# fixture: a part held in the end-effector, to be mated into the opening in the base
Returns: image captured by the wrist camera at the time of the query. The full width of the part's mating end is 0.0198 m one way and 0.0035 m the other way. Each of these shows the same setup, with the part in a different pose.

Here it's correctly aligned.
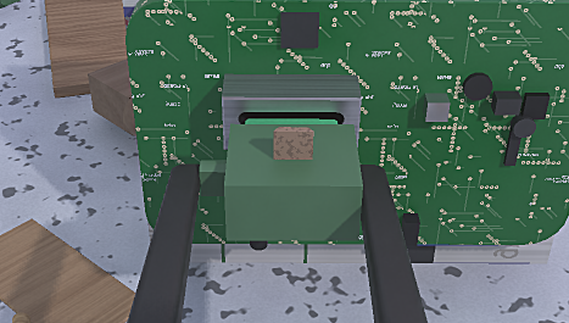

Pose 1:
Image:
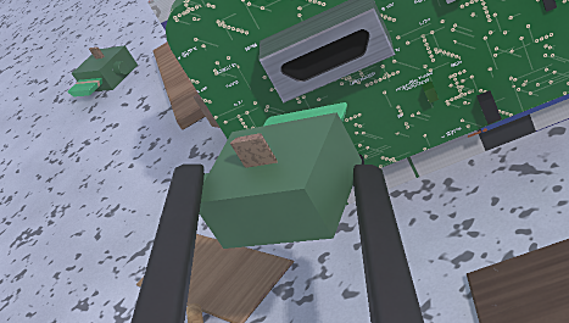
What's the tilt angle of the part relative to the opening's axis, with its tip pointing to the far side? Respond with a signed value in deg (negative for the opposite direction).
-8.6

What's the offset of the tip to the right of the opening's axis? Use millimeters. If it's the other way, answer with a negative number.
-4.9

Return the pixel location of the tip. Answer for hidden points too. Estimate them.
[309, 115]

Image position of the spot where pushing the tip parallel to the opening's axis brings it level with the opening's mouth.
[306, 63]

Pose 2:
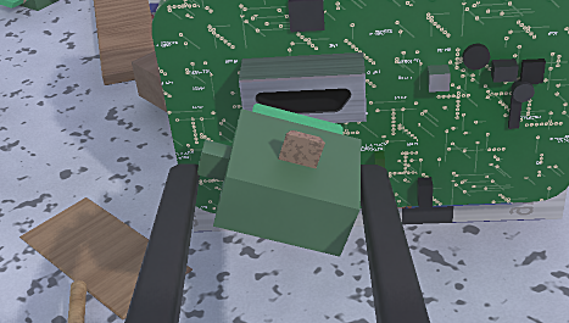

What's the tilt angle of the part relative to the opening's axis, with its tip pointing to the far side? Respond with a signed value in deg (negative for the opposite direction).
-2.4

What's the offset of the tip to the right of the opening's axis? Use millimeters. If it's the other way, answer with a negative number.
-1.3

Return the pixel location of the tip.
[297, 120]

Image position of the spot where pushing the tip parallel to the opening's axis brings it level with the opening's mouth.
[299, 78]

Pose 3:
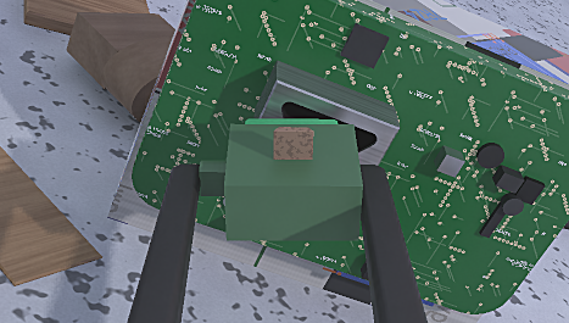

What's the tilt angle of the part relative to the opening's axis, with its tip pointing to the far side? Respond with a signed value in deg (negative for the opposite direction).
-3.0

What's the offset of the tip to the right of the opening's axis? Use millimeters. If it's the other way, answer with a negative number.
-7.7

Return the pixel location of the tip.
[291, 125]

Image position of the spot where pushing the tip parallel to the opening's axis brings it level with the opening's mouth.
[291, 120]

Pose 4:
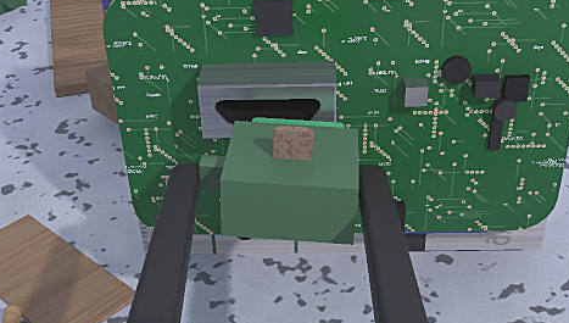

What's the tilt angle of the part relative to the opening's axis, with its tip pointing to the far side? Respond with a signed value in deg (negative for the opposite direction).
0.4

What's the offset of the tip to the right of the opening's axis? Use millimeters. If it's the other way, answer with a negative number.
6.6

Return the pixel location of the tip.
[298, 126]

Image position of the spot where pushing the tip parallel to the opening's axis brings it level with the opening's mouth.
[298, 121]

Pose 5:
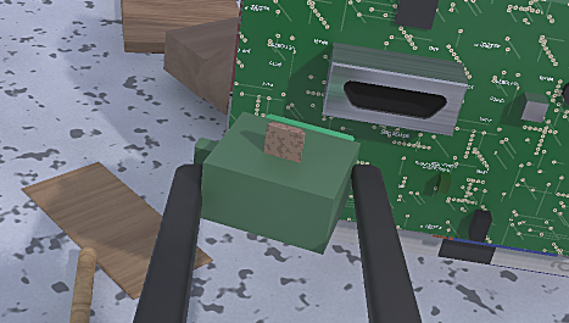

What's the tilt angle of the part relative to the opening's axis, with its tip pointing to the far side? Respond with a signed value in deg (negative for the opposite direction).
2.8

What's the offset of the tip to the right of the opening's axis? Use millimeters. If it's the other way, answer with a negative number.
-18.0

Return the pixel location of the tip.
[310, 131]

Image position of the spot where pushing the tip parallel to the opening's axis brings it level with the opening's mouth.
[311, 115]

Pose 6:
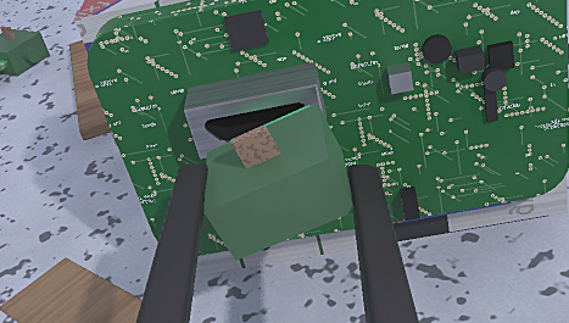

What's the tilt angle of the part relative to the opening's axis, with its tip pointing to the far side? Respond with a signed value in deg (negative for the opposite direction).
1.8

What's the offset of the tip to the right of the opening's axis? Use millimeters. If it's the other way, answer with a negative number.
3.6

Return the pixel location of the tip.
[272, 128]

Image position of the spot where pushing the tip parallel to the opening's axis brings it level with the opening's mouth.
[273, 120]

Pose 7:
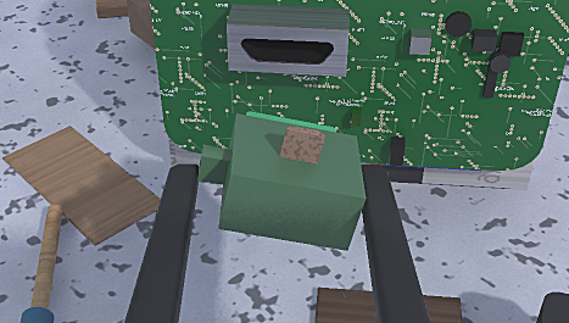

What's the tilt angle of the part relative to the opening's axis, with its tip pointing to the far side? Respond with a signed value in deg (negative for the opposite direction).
5.8

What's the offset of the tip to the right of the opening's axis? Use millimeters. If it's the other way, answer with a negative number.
3.1

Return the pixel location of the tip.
[289, 125]

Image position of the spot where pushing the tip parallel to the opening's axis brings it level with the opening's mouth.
[299, 52]
